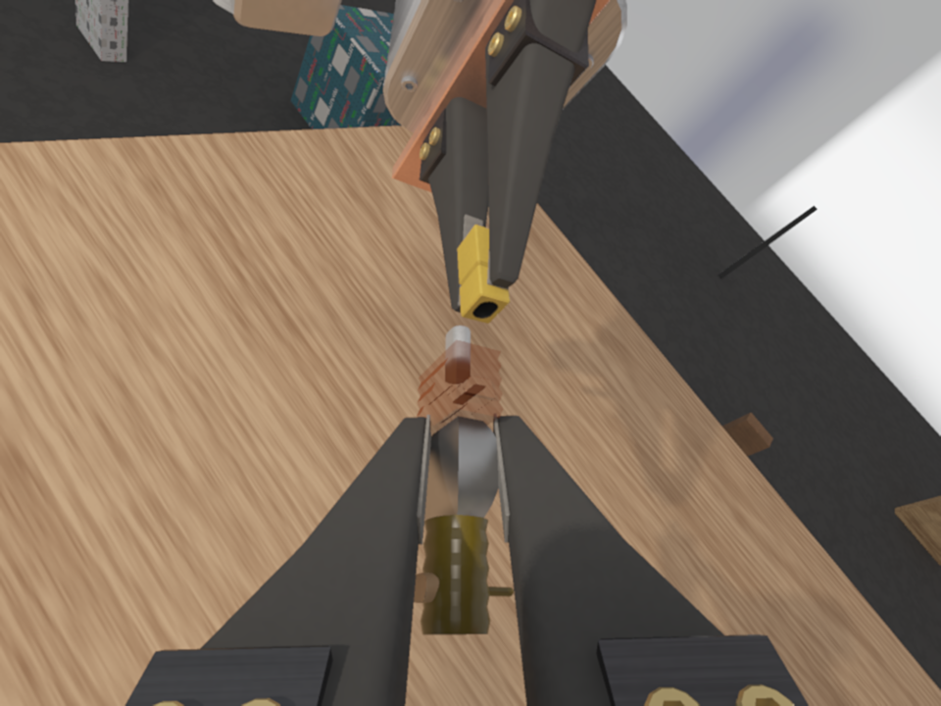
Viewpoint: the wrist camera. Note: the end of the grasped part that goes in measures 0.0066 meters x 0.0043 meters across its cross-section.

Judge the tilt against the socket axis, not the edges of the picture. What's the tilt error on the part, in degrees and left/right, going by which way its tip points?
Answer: 3° right

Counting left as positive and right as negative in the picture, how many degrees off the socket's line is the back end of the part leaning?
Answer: 3°

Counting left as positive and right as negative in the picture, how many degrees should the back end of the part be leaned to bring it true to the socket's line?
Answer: -3°

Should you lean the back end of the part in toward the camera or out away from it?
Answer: toward

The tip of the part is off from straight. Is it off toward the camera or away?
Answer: toward

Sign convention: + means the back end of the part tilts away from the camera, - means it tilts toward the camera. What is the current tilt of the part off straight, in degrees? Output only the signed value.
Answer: +2

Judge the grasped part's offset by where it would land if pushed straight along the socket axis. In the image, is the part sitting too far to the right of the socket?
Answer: No

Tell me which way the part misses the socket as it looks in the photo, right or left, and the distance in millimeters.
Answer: Left, 6.6 millimeters

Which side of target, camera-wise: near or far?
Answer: Near.

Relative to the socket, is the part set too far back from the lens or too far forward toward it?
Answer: Too far forward toward the lens, 9.2 mm.

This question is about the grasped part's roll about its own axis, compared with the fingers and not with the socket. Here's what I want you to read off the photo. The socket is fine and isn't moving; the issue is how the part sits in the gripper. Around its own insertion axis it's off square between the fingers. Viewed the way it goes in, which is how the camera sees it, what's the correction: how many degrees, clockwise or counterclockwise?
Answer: 28 degrees counterclockwise
